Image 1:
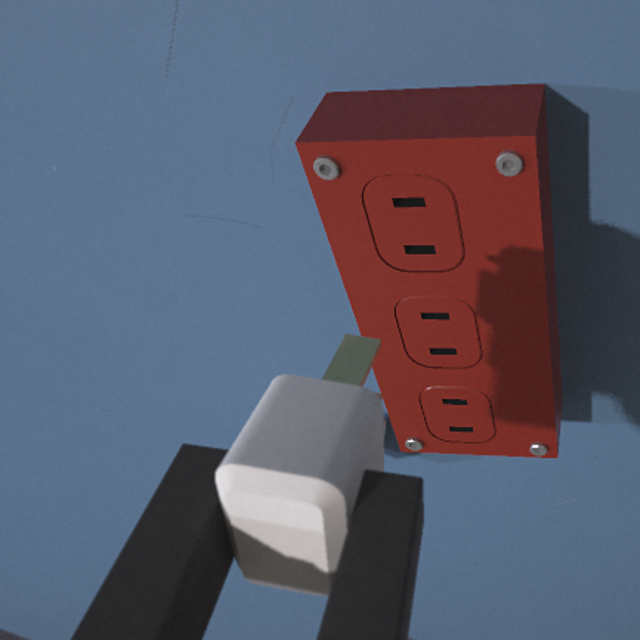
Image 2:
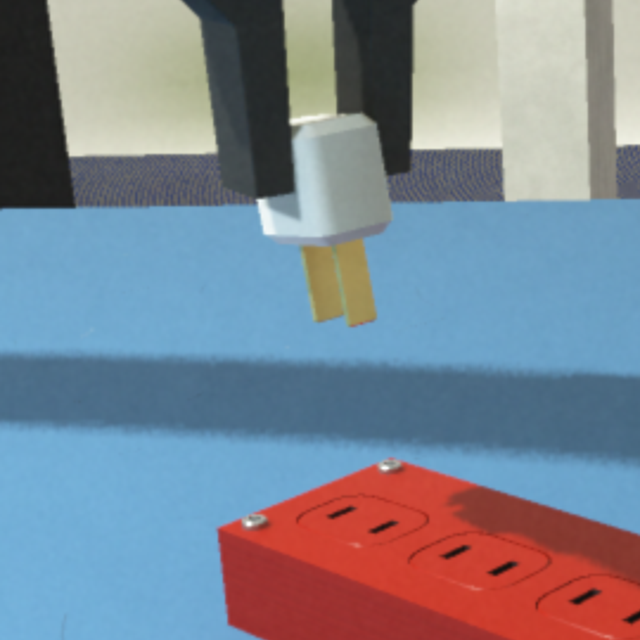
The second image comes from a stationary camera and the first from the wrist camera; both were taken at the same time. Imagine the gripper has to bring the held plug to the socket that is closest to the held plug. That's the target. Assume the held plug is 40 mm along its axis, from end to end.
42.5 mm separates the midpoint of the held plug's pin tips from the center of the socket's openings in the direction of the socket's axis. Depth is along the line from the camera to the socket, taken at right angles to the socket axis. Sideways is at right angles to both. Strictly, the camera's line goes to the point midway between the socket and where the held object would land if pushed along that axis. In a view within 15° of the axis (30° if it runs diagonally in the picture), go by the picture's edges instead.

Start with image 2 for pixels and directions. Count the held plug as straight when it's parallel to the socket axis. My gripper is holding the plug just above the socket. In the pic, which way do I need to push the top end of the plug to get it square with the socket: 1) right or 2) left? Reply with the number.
1
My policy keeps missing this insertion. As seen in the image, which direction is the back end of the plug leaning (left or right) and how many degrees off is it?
Left, 6 degrees
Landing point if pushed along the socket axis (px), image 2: (361, 519)
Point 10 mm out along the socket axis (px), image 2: (358, 474)
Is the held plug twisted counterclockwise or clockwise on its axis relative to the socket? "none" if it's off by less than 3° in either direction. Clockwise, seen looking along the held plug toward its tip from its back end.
Clockwise
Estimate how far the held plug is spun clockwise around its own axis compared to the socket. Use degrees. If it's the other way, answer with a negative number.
+10
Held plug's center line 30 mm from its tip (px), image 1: (305, 493)
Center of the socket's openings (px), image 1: (414, 226)
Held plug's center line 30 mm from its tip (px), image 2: (317, 170)
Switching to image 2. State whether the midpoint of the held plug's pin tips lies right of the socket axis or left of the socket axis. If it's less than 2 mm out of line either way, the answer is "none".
none
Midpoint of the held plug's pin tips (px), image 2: (345, 321)
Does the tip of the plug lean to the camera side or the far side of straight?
It leans to the camera side, by 6°.
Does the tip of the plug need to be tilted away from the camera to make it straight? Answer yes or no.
yes
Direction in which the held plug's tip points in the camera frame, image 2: [0.15, 0.95, 0.27]
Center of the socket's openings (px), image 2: (362, 519)
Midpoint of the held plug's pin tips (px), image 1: (365, 366)
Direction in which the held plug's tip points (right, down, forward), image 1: [0.14, -0.62, 0.77]
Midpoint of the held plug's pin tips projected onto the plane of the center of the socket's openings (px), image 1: (414, 226)
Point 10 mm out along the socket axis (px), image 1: (404, 254)
